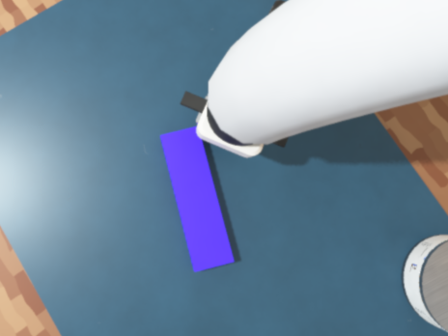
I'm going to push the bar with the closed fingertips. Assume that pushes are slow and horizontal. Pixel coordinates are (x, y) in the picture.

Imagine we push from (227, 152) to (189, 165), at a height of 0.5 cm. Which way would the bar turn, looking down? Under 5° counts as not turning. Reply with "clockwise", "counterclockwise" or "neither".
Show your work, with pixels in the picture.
In the picture, it goes mostly left.
The center of mass is at (195, 197).
The push's line passes above the center of mass.
Pushing left, above the center of mass, turns it counterclockwise.
Answer: counterclockwise
